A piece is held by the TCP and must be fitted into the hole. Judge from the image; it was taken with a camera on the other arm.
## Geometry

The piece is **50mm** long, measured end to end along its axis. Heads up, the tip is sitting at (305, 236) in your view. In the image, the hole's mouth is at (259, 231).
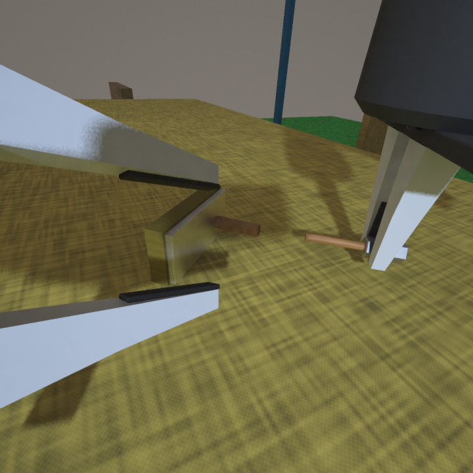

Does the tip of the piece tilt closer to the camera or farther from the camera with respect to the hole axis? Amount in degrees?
closer, 11 deg
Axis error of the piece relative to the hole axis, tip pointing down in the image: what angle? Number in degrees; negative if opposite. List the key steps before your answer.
Tip at (305, 236)
30 mm back along its center line: (363, 246)
If it were straight, that would be at (365, 249)
The difference has a component of 2.8 px up in the image
At about 1.97 px/mm, that's 2.8 / 1.97 = 1.4 mm
Its tail end leans asin(1.4 / 30) = 3° that way, so its tip points down in the image
=> 3
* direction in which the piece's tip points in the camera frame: [-0.98, -0.17, 0.09]
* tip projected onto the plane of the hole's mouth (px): (258, 226)
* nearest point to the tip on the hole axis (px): (304, 241)
